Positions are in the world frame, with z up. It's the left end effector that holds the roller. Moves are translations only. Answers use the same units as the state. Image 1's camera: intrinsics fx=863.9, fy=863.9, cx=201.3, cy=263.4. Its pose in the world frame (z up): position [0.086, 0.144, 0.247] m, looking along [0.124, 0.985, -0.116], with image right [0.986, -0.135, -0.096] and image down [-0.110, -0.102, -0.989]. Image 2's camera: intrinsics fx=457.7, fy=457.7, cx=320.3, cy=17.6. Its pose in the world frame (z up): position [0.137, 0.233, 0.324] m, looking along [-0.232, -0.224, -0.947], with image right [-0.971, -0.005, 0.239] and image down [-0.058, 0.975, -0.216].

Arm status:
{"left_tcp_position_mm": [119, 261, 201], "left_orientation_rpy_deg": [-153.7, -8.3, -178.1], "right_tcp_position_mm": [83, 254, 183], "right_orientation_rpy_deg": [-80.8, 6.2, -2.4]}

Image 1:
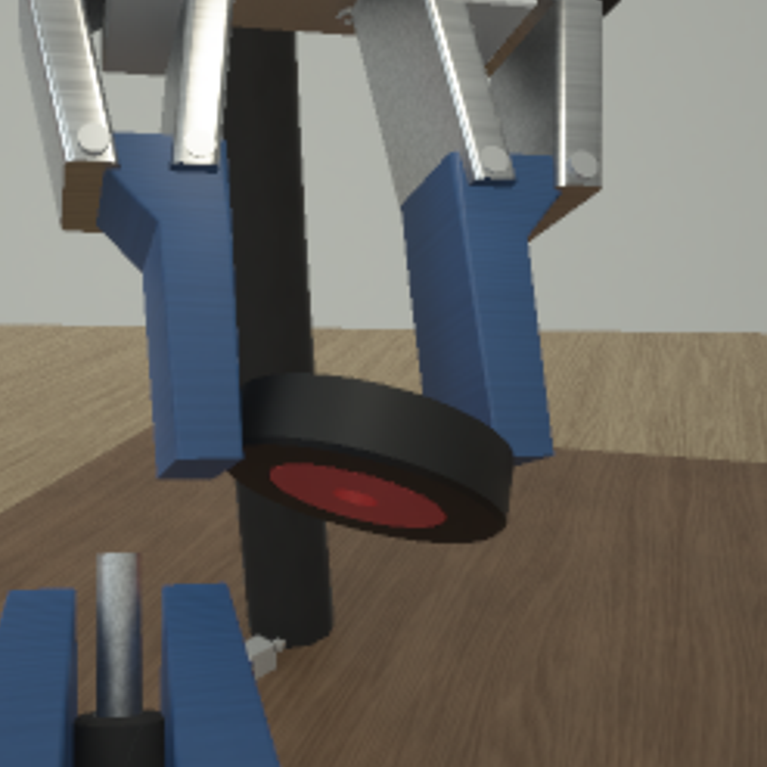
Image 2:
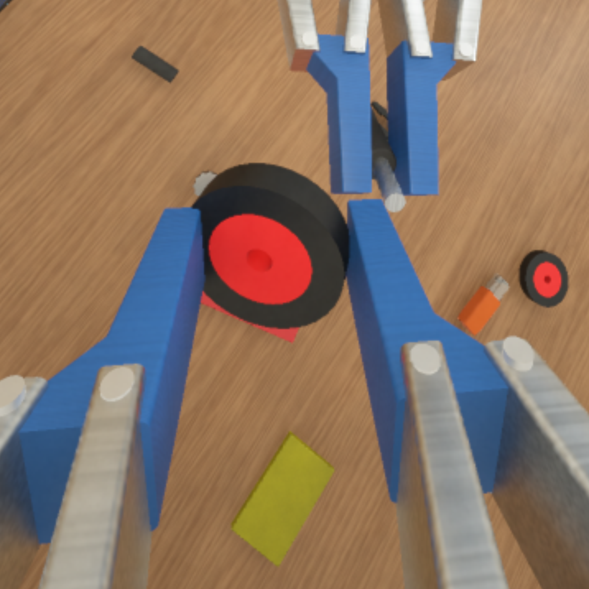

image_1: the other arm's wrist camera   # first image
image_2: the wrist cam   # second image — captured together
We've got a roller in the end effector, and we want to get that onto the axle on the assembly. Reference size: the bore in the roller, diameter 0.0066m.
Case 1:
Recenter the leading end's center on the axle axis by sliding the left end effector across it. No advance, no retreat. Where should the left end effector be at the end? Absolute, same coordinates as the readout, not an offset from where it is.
[86, 258, 207]
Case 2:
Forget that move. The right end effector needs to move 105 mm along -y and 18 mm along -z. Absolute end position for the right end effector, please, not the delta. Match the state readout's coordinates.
[83, 149, 165]
